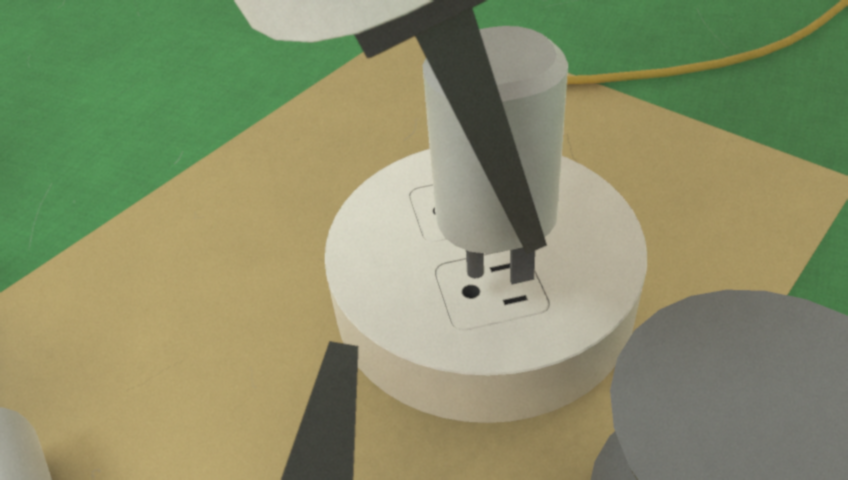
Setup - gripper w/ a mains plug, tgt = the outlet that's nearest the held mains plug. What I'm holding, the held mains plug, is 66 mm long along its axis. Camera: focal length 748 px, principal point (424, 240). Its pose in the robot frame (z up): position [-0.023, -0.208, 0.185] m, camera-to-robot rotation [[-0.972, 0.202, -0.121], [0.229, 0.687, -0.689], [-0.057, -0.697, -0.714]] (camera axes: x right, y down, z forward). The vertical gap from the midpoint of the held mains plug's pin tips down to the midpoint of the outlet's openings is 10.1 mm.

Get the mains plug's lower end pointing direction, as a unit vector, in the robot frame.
[-0.01, 0.03, -1.00]
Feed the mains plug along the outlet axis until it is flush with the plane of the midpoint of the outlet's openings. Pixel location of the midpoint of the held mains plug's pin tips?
(496, 292)
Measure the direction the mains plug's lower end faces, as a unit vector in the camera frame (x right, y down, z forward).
[0.07, 0.72, 0.69]
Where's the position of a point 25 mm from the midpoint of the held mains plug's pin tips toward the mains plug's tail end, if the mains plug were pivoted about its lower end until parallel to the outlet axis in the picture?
(497, 201)
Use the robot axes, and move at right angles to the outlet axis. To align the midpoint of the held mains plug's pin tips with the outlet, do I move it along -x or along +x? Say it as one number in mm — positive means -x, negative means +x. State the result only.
-0.8
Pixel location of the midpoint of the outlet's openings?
(490, 287)
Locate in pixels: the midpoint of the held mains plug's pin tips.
(496, 268)
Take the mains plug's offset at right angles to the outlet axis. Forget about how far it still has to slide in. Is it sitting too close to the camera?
Yes
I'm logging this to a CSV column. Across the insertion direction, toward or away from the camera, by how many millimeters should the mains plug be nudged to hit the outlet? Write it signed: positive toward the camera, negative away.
-2.1
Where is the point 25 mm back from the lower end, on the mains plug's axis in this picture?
(495, 199)
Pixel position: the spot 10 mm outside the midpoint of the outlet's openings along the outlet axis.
(491, 263)
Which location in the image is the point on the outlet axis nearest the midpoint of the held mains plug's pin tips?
(491, 263)
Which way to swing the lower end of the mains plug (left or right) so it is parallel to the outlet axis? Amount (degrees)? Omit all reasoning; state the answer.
1° left
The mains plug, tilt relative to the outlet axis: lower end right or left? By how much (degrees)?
1° right
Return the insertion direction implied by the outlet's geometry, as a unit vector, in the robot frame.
[0.00, 0.00, -1.00]
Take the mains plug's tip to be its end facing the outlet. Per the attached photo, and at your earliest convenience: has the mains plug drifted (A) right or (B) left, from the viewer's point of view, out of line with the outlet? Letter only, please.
A
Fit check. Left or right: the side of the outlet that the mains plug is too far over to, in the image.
Right
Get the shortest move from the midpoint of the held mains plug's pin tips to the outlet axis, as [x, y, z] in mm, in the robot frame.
[0.8, -2.4, 0.0]
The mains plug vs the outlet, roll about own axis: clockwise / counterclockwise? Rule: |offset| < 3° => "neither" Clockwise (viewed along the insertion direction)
neither
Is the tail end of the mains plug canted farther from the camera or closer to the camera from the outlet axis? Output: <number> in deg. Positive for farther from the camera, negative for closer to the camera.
1
